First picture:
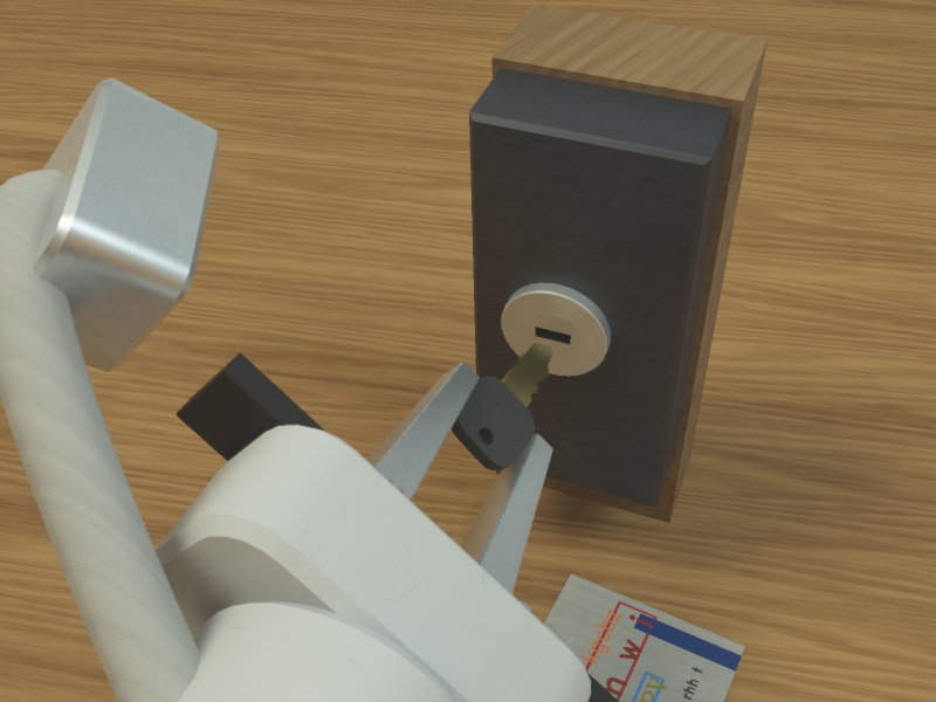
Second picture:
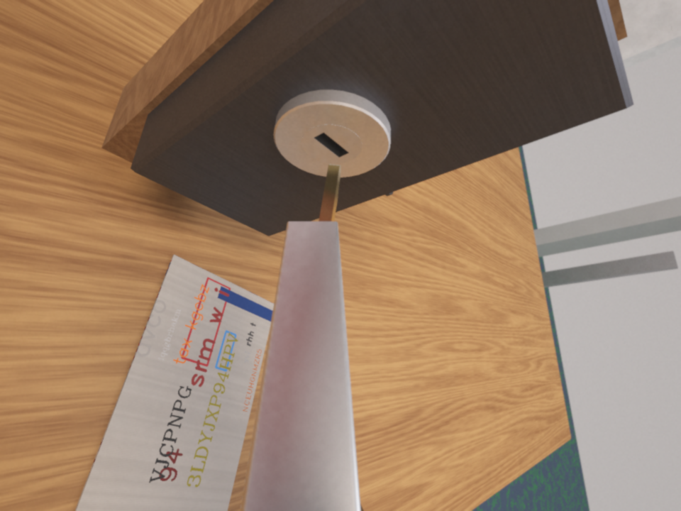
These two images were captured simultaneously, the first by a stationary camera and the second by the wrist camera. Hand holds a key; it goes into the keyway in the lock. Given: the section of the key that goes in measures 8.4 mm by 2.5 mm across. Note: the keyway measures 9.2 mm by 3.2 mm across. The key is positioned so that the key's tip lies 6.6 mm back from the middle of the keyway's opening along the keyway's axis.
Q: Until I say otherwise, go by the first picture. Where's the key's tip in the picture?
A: (547, 350)

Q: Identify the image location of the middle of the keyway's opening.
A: (552, 335)

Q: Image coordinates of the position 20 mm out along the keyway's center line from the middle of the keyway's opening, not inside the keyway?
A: (526, 390)

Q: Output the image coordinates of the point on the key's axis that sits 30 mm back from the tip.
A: (489, 427)

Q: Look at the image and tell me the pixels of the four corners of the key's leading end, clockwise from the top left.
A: (541, 348), (547, 344), (554, 352), (547, 355)

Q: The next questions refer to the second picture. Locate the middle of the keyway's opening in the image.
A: (331, 145)

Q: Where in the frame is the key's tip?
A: (335, 168)

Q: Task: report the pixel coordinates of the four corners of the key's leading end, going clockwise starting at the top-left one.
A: (330, 164), (340, 165), (340, 172), (330, 171)

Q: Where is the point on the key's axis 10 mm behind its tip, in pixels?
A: (330, 202)

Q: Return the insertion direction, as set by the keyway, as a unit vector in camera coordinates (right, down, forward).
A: [0.07, -0.92, 0.39]

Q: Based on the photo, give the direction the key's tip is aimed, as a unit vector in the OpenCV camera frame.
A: [0.11, -0.85, 0.51]

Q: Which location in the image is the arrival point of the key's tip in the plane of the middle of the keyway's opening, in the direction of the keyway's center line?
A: (337, 145)

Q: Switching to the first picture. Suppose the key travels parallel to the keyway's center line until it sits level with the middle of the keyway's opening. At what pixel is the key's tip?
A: (556, 332)

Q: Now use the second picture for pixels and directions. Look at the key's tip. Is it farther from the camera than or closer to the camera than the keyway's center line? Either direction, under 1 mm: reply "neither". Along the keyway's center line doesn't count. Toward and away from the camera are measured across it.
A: neither

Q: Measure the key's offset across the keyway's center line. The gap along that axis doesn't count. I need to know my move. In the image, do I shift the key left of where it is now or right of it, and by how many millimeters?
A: Left of it, 1.4 mm

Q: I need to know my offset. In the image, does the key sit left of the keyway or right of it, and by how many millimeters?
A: Right of it, 1.4 mm

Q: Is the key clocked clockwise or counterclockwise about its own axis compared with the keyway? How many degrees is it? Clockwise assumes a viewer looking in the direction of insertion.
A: clockwise, 41°

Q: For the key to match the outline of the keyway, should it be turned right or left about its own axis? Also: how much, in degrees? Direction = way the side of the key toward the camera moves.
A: left, 41°

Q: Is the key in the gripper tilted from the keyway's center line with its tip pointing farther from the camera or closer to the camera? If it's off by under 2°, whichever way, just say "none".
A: farther

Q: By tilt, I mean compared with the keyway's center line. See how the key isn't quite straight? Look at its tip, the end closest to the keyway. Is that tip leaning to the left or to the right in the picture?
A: Right

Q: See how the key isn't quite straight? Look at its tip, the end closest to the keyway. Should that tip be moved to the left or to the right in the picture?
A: Left

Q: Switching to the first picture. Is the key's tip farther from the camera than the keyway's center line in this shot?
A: no

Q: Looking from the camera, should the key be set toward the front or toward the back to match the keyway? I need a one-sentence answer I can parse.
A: It should be set toward the back.
